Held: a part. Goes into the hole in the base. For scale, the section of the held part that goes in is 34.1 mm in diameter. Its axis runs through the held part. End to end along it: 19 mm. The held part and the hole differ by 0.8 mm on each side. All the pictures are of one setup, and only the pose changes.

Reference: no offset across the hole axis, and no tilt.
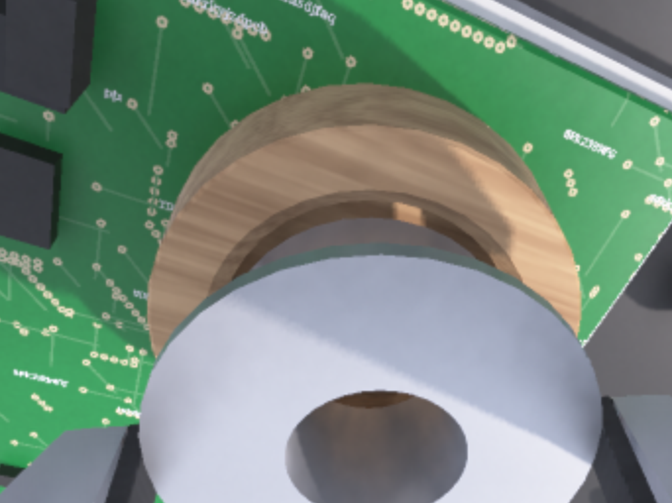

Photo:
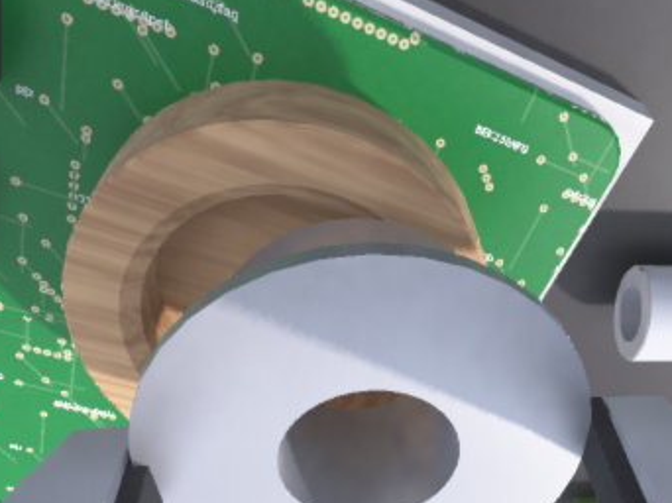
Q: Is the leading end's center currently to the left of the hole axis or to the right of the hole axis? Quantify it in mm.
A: right, 8 mm
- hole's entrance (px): (288, 341)
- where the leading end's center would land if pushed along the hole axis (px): (355, 337)
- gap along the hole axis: 3 mm

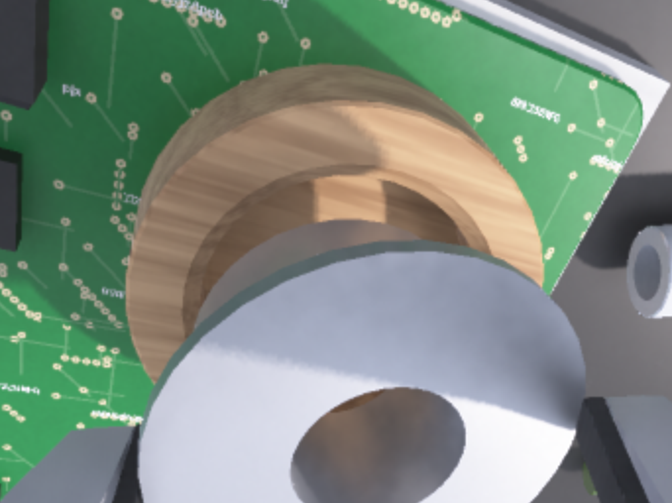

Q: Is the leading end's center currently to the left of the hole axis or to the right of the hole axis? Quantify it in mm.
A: left, 2 mm
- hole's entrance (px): (347, 322)
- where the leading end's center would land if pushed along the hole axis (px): (332, 329)
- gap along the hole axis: 5 mm

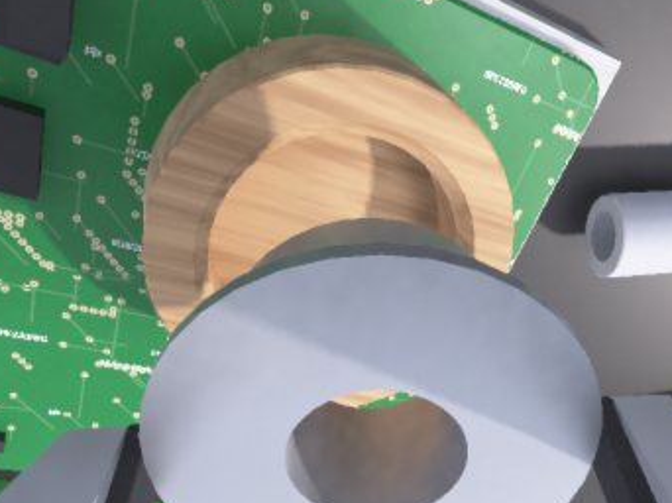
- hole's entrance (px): (341, 270)
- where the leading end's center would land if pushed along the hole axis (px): (341, 272)
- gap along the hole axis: 19 mm

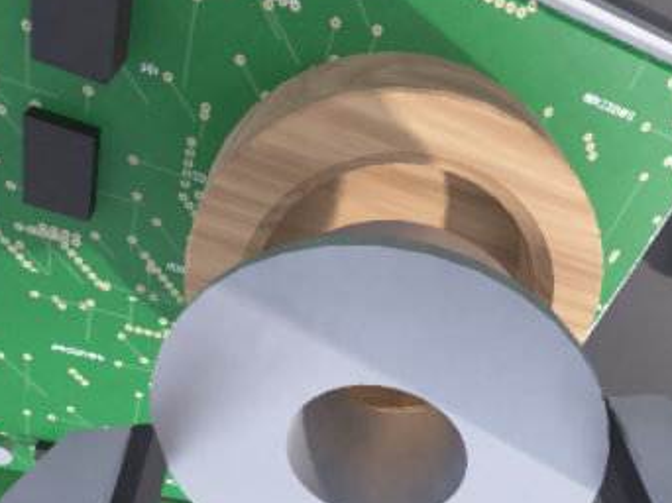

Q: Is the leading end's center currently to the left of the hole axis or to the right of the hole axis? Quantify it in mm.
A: left, 1 mm
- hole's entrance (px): (398, 312)
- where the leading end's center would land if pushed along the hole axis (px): (393, 327)
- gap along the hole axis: 6 mm

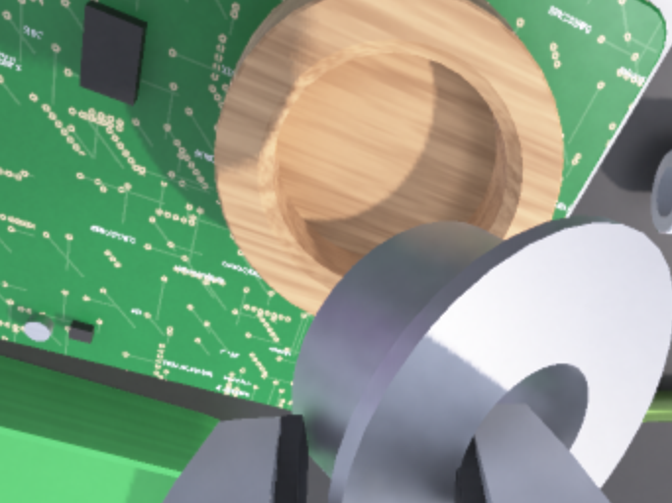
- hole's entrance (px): (392, 189)
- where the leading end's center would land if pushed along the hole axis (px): (397, 228)
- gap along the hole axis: 34 mm

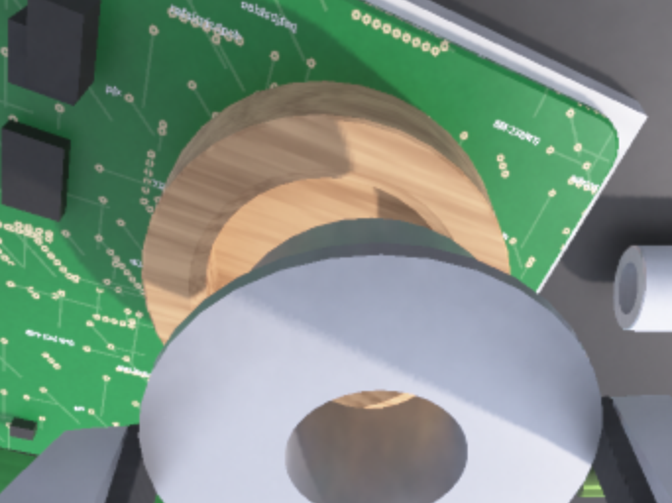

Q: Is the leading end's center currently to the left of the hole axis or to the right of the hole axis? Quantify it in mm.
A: right, 5 mm
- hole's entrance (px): (332, 306)
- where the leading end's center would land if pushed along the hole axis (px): (366, 278)
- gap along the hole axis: 17 mm
